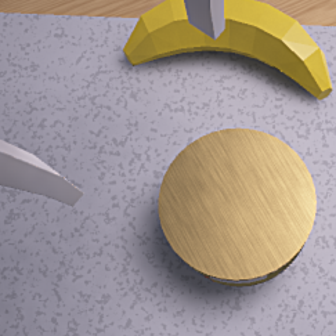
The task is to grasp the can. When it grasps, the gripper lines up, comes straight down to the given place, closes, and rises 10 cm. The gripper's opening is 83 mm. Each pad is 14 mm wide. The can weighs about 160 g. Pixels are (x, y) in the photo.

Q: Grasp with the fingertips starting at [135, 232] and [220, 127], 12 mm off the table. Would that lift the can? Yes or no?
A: No
